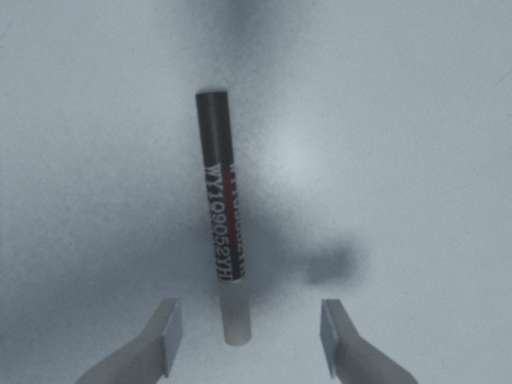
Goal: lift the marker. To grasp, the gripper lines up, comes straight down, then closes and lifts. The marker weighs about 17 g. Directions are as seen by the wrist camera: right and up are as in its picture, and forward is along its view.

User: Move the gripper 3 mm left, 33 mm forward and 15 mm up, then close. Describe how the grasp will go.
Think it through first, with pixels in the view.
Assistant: Open fingertips: (190, 268) and (303, 268)
Their height above the table: 5 mm
Way in: clear.
The fingers overlap it by 11 mm from their tips.
Width at the pads: 19 mm
Once gripped, the pads press on it head-on.
Weight: about 17 g
Center of mass: (226, 227), 27 mm horizontally from the middle of where it's gripped
The pads can hold that.
Answer: It's held firmly, and lifts cleanly.

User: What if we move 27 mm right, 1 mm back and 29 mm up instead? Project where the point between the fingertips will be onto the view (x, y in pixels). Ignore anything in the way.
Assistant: (310, 256)

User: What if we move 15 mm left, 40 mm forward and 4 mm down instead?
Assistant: (227, 298)
